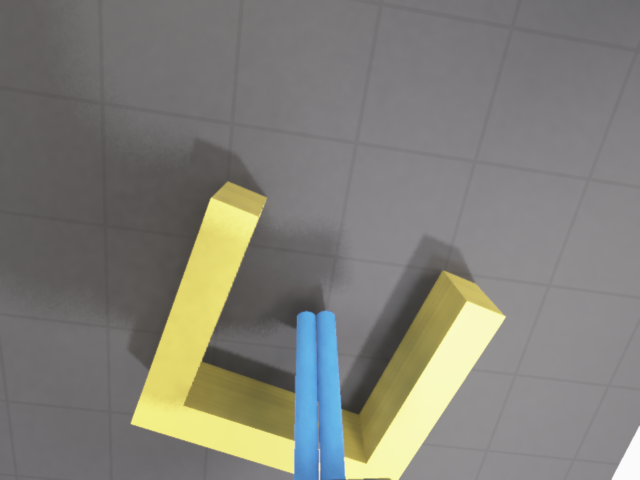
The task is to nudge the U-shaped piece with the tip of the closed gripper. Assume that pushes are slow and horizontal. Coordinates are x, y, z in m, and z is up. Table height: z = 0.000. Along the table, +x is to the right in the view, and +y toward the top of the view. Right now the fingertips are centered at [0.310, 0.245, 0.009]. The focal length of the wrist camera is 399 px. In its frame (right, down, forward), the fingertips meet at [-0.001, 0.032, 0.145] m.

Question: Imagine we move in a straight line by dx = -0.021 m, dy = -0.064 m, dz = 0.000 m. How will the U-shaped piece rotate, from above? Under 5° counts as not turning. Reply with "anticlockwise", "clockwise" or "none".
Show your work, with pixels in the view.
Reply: The push goes from [316, 327] to [266, 462].
In the view, it goes mostly down.
The center of mass is at [299, 372]. Projected to the push's height, it's at [299, 366].
The push's line passes through the center of mass.
Pushing down, through the center of mass, slides it with almost no turn.
Answer: none
